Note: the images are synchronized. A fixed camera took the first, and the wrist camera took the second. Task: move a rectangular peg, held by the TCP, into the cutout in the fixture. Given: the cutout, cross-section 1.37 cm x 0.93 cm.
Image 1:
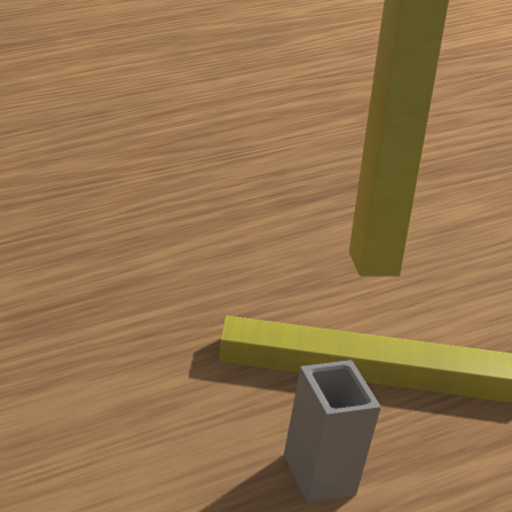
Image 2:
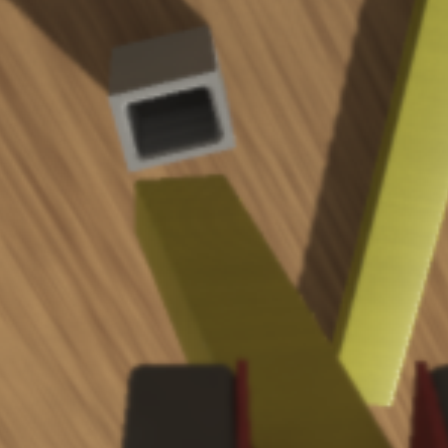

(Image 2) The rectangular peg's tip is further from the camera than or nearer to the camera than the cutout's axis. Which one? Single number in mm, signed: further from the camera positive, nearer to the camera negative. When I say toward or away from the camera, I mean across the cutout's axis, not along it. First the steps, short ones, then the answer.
Image 2: tip at [180, 205], cutout at [172, 122]
Image 1: tip at [373, 263], cutout at [339, 386]
Let g be the gap along the axis, d the offset away from image 2's camera, and s the offset to the right in image 2
s ≈ 0.5 mm
In image 2 it looks 11.7 mm out along the axis: 0.31 g + 0.95 d = 11.7
In image 1 it looks 27.2 mm out along the axis: 0.78 g + 0.21 d + 0.59 s = 27.2
Solving: g = 34.2 mm, d = 1.2 mm
So: +1.2
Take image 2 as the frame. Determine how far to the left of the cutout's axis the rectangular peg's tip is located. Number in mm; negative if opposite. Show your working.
Tip at [180, 205], cutout at [172, 122]
Gap along the axis ≈ 34.2 mm
Pushed straight in, it lands at [176, 129]
Its miss has a component of 3.4 px to the right
Scale that way ≈ 6.3 px/mm
Offset = 3.4 / 6.3 = 0.5 mm
So: -0.5
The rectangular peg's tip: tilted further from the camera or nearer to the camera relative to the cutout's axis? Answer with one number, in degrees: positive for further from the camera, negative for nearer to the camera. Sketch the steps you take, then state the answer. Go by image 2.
Tip at [180, 205]
50 mm back along its center line: [257, 357]
If it were straight, that would be at [190, 372]
The difference has a component of 9.1 px nearer to the camera
At about 8.18 px/mm, that's 9.1 / 8.18 = 1.1 mm
Its tail end leans asin(1.1 / 50) = 1° that way, so its tip points further from the camera
So: +1
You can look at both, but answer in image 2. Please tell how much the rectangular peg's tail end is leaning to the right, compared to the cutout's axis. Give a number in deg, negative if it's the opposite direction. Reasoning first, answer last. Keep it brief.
Tip at [180, 205]
50 mm back along its center line: [257, 357]
If it were straight, that would be at [190, 372]
The difference has a component of 67.4 px to the right
At about 9.29 px/mm, that's 67.4 / 9.29 = 7.3 mm
Its tail end leans asin(7.3 / 50) = 8° that way, so its tip points to the left
So: +8
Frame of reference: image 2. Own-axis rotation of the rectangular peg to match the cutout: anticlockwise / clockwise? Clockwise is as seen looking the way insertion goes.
Anticlockwise
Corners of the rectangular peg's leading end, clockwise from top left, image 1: [348, 251], [387, 251], [401, 276], [359, 276]
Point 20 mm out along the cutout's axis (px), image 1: [355, 318]
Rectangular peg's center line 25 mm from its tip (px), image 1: [392, 148]
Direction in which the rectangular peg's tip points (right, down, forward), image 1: [0.02, 0.83, 0.56]
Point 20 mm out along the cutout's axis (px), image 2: [174, 163]
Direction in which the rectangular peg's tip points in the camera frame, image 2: [-0.17, -0.50, 0.85]
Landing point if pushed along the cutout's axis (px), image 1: [344, 384]
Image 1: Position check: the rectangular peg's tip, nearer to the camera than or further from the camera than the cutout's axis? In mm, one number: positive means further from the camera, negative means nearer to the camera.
+0.9
